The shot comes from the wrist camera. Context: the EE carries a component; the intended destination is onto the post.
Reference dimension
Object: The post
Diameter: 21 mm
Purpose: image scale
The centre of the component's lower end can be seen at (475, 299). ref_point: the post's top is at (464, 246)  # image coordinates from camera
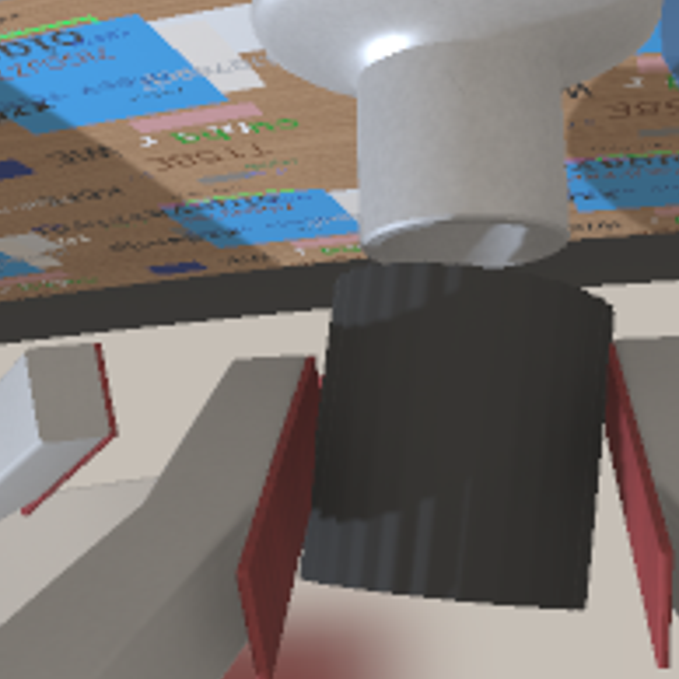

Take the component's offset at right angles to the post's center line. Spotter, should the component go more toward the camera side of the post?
No

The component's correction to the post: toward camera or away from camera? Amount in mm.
Away from camera, 4.9 mm.

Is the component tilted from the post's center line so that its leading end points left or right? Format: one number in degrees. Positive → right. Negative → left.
8.9

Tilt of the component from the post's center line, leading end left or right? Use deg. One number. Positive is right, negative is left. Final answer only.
8.9

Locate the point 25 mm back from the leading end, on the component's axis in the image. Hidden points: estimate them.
(445, 565)

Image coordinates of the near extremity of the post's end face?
(463, 218)

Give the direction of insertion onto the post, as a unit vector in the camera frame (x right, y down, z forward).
[-0.05, -1.00, 0.08]

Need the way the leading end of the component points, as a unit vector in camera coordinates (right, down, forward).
[0.10, -0.99, 0.10]

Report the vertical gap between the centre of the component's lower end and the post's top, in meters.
0.0065 m

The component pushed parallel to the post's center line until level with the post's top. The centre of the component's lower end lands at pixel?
(472, 233)
